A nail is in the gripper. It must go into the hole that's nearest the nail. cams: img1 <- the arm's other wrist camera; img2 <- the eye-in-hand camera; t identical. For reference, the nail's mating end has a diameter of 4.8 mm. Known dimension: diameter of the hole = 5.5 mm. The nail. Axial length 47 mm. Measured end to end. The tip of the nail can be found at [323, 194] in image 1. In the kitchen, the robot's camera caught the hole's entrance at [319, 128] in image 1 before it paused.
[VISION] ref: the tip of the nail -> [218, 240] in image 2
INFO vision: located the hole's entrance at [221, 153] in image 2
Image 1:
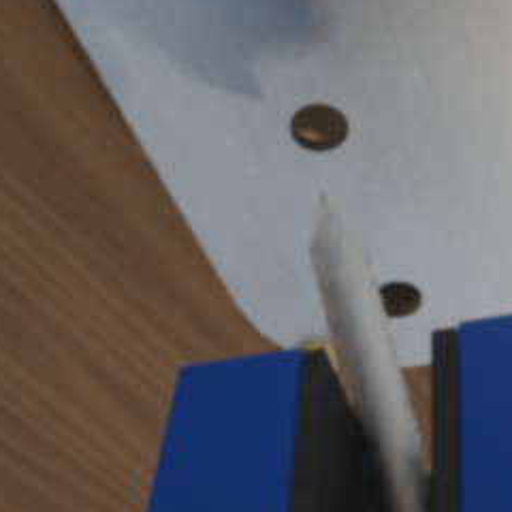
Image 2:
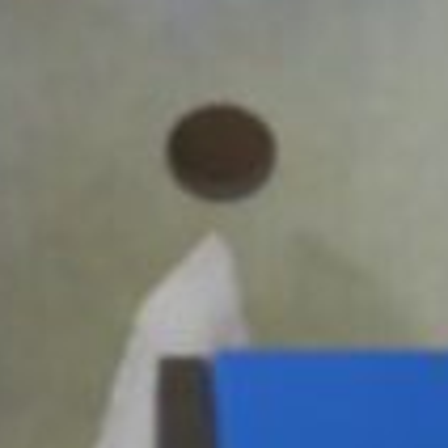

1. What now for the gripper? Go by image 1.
Swing the nail's tail end 9 degrees to the left and 3 degrees away from the viewer, pivoting on its tip. Shift the nail 0.5 mm toward the viewer. Then push it straight in.
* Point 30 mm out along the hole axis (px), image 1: [319, 372]
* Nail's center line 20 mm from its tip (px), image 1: [364, 352]
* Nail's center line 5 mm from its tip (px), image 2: [200, 303]
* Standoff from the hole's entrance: 8.6 mm
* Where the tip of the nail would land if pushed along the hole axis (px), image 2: [216, 142]
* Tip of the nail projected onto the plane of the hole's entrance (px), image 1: [323, 132]
